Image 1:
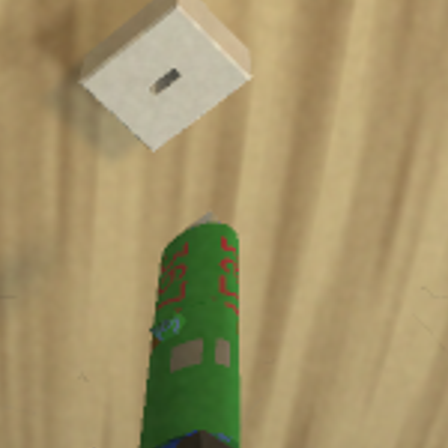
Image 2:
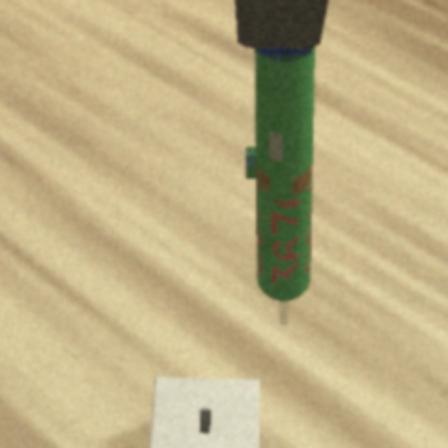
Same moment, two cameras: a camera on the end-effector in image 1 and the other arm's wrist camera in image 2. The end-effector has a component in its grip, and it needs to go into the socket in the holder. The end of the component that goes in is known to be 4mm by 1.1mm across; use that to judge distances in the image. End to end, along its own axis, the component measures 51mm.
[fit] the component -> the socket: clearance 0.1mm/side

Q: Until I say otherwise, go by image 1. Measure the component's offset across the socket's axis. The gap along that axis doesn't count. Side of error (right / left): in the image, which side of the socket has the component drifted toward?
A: Right
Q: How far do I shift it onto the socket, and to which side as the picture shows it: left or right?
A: 4.9 mm to the left
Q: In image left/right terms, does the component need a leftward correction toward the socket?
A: Yes
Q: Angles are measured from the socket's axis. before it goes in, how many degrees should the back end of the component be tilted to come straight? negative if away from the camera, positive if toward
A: -3°
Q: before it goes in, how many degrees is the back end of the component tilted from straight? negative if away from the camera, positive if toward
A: +3°
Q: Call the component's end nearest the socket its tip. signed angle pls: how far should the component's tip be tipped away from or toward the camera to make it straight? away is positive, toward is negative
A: -3°
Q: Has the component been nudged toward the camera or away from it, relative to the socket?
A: Away from it
